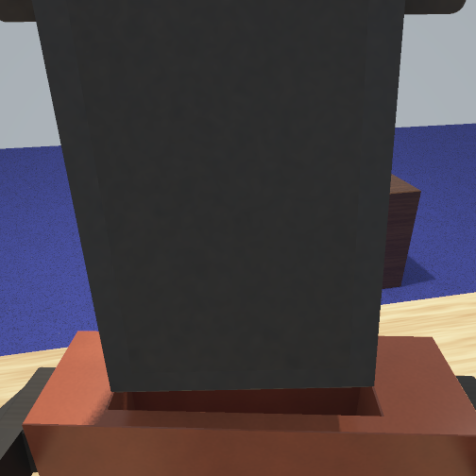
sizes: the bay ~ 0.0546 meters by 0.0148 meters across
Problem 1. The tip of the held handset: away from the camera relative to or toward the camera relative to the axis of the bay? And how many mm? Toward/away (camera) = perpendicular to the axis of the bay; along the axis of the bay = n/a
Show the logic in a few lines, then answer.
Tip at (241, 376), bay at (243, 384)
Gap along the axis ≈ 6.6 mm
Pushed straight in, it lands at (241, 401)
Its miss has a component of 16.8 px toward the camera
Scale that way ≈ 3.57 px/mm
Offset = 16.8 / 3.57 = 4.7 mm
So: Toward, 4.7 mm
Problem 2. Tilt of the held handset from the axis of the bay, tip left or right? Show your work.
Tip at (241, 376)
50 mm back along its center line: (224, 109)
If it were straight, that would be at (239, 112)
The difference has a component of 15.2 px left
At about 6.74 px/mm, that's 15.2 / 6.74 = 2.3 mm
Its back end leans asin(2.3 / 50) = 3° that way, so its tip points right
So: Right
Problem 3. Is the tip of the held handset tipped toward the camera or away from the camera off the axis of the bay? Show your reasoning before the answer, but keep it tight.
If it were straight, the held handset would be seen about 47° from end-on
It's seen about 52° from end-on
Its back end leans 52 - 47 = 5° away from the camera, so its tip points toward the camera
So: Toward
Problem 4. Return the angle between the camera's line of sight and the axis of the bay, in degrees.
46°
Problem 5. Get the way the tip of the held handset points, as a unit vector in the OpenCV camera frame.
[0.06, 0.93, 0.37]
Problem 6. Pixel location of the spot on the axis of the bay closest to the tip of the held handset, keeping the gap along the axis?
(243, 360)
